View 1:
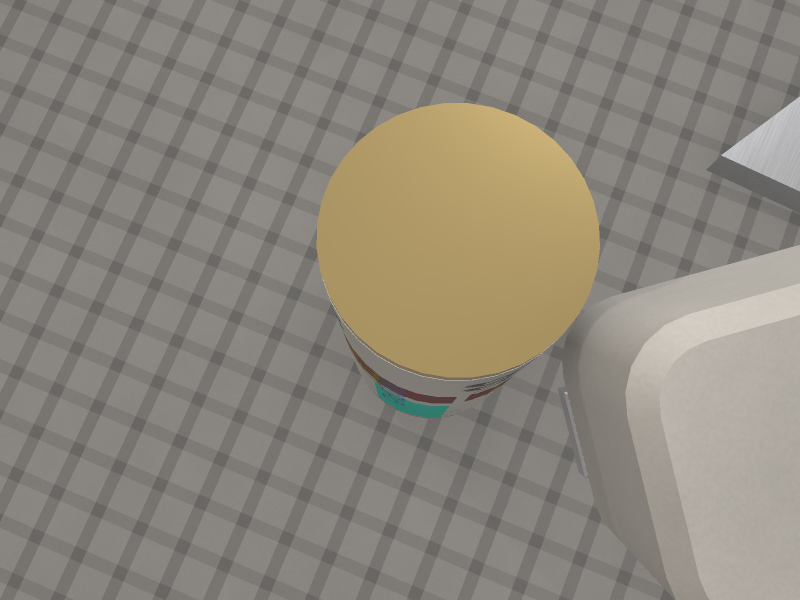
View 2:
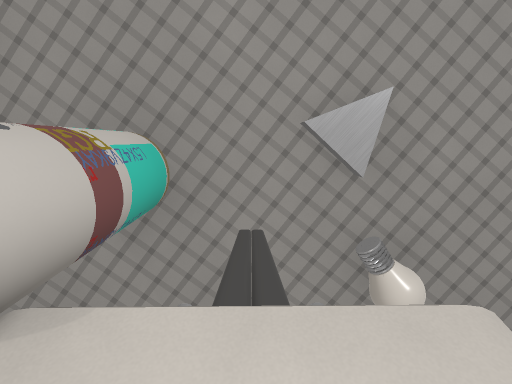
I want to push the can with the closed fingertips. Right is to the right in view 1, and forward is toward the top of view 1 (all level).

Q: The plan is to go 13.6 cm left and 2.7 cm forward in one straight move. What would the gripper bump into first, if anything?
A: The can
